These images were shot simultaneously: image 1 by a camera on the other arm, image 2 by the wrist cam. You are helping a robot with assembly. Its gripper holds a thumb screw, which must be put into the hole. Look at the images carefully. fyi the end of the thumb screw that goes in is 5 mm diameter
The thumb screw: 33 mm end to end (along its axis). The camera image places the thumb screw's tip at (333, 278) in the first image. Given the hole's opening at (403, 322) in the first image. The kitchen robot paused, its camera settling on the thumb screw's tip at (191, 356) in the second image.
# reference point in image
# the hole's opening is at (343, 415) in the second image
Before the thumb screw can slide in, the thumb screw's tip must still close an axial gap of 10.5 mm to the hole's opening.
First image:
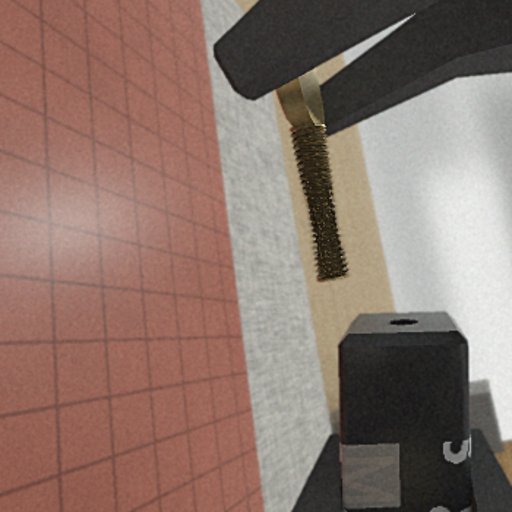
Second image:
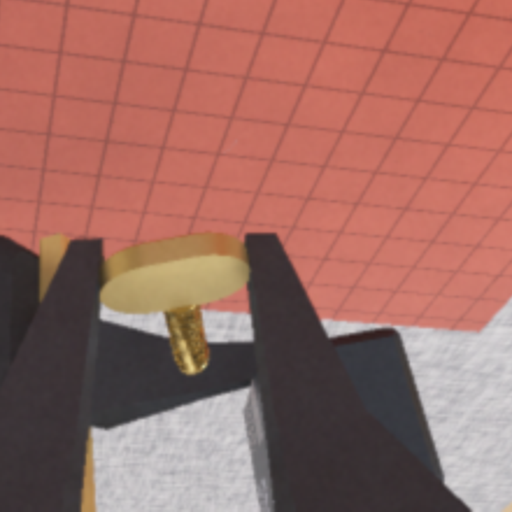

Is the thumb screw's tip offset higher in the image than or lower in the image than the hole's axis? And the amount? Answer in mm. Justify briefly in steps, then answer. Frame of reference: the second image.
Tip at (191, 356), hole at (343, 415)
Gap along the axis ≈ 10.5 mm
Pushed straight in, it lands at (191, 371)
Its miss has a component of 43.7 px toward the top of the picture
Scale that way ≈ 7.51 px/mm
Offset = 43.7 / 7.51 = 5.8 mm
Answer: 5.8 mm higher
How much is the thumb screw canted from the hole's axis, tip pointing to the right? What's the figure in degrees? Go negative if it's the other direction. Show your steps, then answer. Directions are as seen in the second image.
Tip at (191, 356)
30 mm back along its center line: (172, 261)
If it were straight, that would be at (191, 296)
The difference has a component of 20.2 px to the left
At about 8.62 px/mm, that's 20.2 / 8.62 = 2.3 mm
Its rear end leans asin(2.3 / 30) = 4° that way, so its tip points to the right
Answer: 4
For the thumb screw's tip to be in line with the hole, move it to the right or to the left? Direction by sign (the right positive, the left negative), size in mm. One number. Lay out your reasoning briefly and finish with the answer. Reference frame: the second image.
Tip at (191, 356), hole at (343, 415)
Gap along the axis ≈ 10.5 mm
Pushed straight in, it lands at (191, 371)
Its miss has a component of 149.1 px to the left
Scale that way ≈ 6.47 px/mm
Offset = 149.1 / 6.47 = 23.0 mm
Answer: 23.0
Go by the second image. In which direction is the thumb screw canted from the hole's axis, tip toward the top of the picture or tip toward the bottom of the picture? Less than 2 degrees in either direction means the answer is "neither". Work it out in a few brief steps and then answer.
Tip at (191, 356)
30 mm back along its center line: (172, 261)
If it were straight, that would be at (191, 296)
The difference has a component of 35.4 px toward the top of the picture
At about 9.1 px/mm, that's 35.4 / 9.1 = 3.9 mm
Its rear end leans asin(3.9 / 30) = 7° that way, so its tip points toward the bottom of the picture
Answer: down
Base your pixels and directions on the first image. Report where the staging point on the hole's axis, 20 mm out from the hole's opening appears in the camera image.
(400, 215)
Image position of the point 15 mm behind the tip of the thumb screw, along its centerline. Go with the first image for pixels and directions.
(314, 170)
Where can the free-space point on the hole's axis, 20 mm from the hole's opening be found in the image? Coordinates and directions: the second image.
(367, 390)
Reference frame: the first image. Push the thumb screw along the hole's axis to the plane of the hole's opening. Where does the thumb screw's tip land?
(335, 353)
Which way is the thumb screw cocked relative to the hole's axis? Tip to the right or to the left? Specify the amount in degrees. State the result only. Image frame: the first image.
8 degrees right
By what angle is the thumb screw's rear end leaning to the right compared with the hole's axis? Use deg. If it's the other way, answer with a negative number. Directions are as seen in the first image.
-8
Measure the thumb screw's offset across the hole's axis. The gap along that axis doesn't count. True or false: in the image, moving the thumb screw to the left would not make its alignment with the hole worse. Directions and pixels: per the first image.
False
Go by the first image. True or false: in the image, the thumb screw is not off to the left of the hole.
False
